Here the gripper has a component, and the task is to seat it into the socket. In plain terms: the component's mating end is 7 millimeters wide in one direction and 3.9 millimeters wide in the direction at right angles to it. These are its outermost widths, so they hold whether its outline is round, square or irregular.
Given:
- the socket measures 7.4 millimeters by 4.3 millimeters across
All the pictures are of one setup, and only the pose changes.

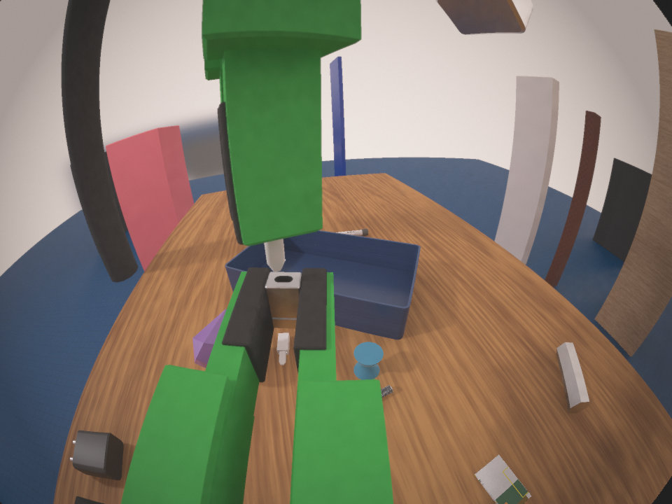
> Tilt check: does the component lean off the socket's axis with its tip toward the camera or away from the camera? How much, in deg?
0°

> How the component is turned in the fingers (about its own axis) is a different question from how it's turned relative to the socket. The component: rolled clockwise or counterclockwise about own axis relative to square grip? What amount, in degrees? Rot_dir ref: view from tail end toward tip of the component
0°

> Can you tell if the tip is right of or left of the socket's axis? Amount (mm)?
left, 2.1 mm

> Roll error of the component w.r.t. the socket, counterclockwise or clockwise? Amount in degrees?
counterclockwise, 25°
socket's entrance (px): [283, 279]
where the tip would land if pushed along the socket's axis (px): [278, 279]

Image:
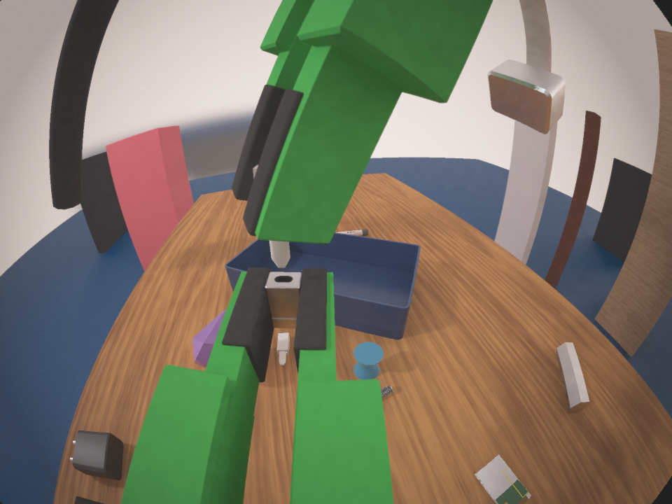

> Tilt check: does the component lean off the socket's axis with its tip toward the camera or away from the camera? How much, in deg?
0°

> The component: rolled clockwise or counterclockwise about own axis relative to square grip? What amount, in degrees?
clockwise, 27°

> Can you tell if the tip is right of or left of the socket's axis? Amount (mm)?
left, 0.1 mm

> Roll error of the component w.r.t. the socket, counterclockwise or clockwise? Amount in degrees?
0°
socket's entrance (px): [283, 279]
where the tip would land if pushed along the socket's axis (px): [283, 279]

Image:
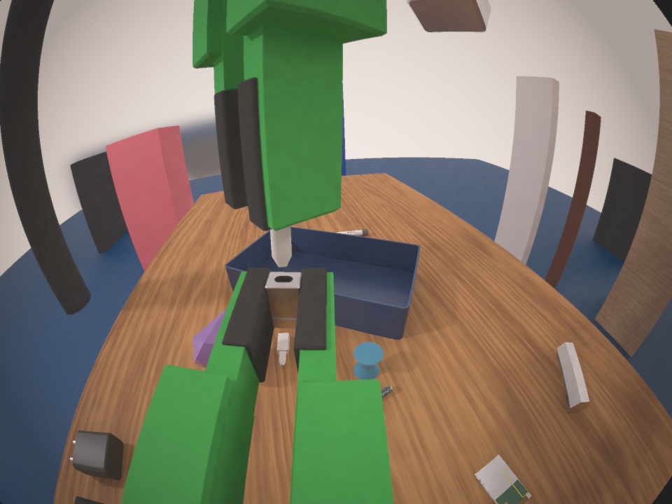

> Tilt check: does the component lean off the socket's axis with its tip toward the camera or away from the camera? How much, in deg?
toward, 15°

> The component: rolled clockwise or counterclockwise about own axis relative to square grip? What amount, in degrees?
clockwise, 25°

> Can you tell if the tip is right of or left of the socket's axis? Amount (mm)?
right, 0.2 mm

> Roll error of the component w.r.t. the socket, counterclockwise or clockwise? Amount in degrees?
counterclockwise, 16°
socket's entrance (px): [283, 279]
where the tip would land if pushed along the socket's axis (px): [285, 287]

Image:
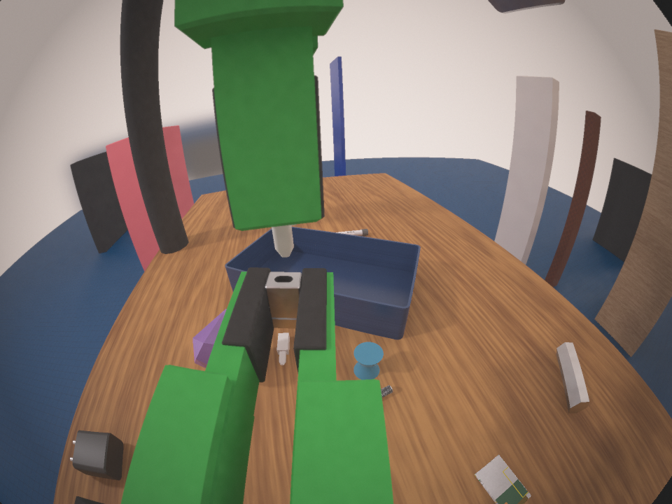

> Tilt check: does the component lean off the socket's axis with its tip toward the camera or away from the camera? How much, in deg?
away, 5°

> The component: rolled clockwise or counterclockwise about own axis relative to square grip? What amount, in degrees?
clockwise, 5°

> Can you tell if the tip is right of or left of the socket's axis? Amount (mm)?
right, 1.7 mm

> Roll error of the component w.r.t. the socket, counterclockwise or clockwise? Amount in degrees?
counterclockwise, 5°
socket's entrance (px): [283, 279]
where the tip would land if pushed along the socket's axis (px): [287, 275]

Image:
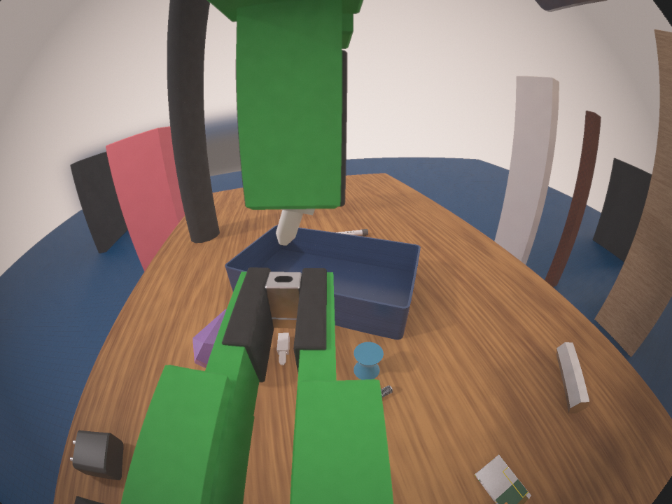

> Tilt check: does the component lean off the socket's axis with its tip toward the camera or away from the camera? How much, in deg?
away, 8°

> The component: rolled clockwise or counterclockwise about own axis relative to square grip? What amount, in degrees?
counterclockwise, 16°

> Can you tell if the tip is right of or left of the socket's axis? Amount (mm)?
right, 1.2 mm

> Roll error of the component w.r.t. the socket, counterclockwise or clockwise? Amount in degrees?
counterclockwise, 15°
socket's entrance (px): [283, 279]
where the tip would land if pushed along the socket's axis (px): [286, 280]

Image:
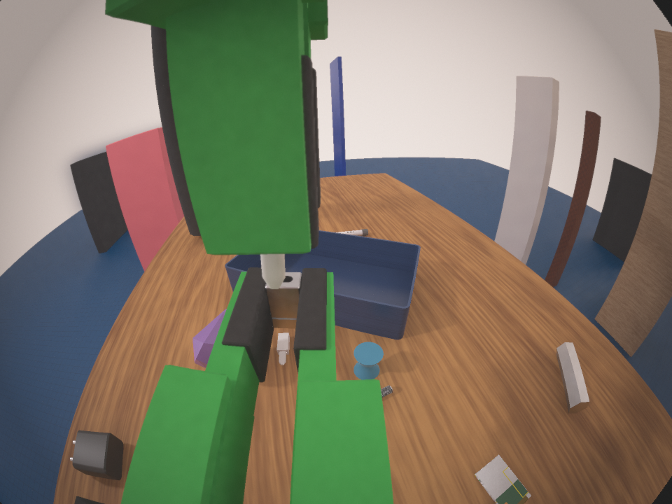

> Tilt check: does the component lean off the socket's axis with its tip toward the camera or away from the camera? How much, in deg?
toward, 5°

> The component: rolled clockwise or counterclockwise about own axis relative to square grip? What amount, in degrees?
clockwise, 1°

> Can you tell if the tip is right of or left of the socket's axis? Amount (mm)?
left, 3.5 mm

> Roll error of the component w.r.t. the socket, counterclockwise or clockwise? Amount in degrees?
clockwise, 1°
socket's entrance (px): [283, 279]
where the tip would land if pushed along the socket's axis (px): [278, 313]
